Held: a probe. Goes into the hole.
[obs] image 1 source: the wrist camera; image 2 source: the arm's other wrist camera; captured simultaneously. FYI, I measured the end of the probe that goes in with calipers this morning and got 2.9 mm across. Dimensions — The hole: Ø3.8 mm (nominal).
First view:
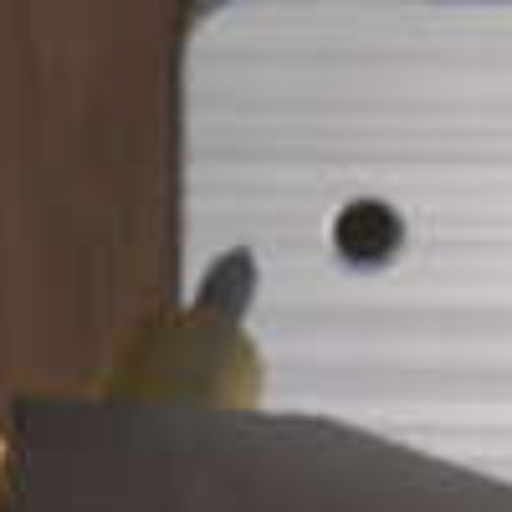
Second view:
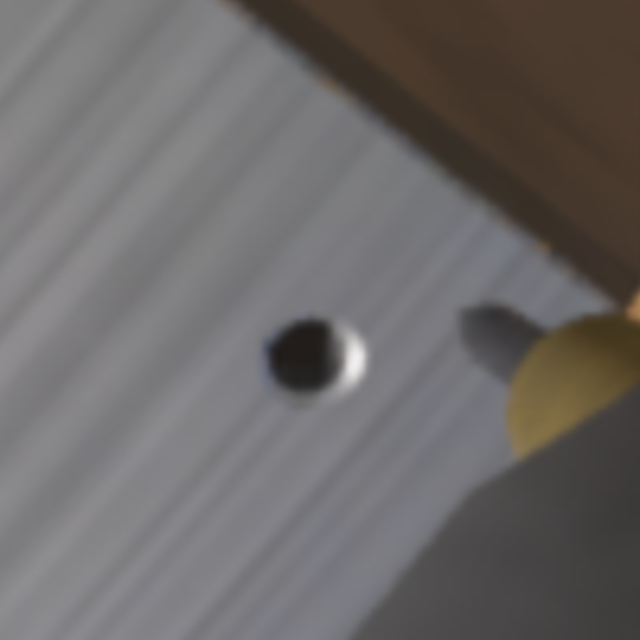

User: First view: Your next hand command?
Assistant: Tilt the probe's rear end 6 degrees right, pivoting on its tip. Shift the probe 7 mm right and 1 mm away from the camera. Then slide it straight in.
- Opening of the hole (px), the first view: (364, 235)
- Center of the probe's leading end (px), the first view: (245, 246)
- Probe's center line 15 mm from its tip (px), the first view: (193, 366)
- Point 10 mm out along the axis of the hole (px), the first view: (361, 307)
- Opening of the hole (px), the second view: (311, 360)
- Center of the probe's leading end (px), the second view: (460, 312)
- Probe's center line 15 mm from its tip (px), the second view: (587, 398)
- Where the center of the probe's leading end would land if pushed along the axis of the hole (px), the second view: (426, 273)
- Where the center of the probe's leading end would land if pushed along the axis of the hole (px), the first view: (252, 207)
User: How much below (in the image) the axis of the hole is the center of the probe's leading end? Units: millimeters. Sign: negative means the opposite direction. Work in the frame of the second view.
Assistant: -4
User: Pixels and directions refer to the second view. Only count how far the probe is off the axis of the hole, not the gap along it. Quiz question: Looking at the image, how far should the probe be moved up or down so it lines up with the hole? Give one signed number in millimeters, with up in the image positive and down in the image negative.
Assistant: -4 mm
